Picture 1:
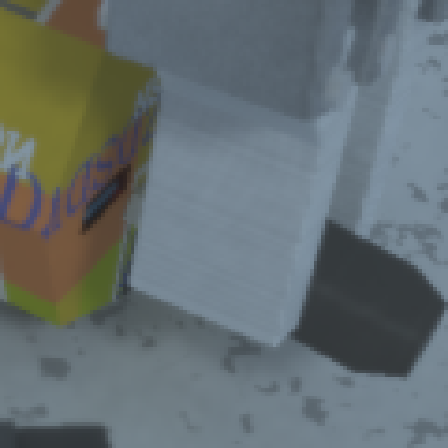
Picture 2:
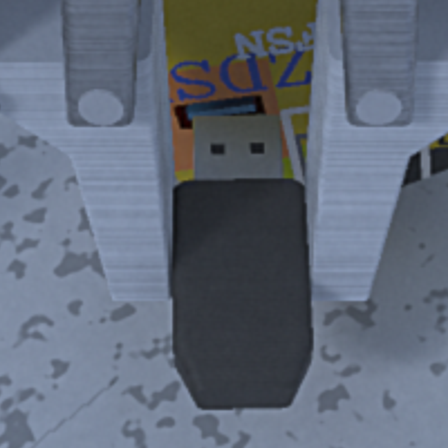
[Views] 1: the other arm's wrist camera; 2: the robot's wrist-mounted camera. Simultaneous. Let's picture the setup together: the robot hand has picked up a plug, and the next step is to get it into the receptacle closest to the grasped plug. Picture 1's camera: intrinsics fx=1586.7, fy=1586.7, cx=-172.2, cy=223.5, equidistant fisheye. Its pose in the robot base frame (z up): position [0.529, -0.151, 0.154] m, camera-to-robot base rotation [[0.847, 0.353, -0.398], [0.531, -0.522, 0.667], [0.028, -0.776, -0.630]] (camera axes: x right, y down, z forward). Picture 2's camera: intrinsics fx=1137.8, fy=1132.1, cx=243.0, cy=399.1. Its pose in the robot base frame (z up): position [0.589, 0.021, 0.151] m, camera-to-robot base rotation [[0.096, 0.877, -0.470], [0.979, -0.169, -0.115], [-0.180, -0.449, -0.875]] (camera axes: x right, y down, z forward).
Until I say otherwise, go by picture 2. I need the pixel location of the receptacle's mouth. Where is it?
x=220, y=112

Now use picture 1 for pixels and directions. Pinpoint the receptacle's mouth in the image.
x=106, y=197

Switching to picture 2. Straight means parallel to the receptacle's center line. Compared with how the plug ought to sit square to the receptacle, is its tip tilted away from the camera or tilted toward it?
Toward it

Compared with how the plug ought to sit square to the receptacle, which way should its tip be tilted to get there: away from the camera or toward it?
Away from the camera

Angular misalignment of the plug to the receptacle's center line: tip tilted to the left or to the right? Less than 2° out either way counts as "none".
none

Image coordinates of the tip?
x=236, y=124

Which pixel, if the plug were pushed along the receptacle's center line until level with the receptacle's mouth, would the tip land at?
x=236, y=101

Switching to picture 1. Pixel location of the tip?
x=145, y=189

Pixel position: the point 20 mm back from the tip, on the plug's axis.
x=279, y=260

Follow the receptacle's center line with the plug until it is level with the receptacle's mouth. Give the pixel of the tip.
x=118, y=177

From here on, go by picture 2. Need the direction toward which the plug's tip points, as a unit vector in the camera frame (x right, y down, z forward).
[-0.02, -0.92, 0.39]

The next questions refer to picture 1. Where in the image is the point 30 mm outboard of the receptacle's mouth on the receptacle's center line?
x=312, y=292

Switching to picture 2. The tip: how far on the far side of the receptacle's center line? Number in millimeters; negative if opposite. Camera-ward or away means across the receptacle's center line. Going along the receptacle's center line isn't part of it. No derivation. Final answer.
-2.2

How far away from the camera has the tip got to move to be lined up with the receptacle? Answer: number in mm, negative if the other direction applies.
2.2

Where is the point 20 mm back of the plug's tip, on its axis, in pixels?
x=240, y=249

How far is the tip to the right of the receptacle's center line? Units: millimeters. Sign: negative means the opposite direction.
2.3

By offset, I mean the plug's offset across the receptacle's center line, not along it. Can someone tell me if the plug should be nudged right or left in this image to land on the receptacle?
It should be nudged left.

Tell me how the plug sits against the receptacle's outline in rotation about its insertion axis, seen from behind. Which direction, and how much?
Clockwise, 10 degrees

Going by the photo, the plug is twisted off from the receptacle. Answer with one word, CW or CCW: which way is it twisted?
CW
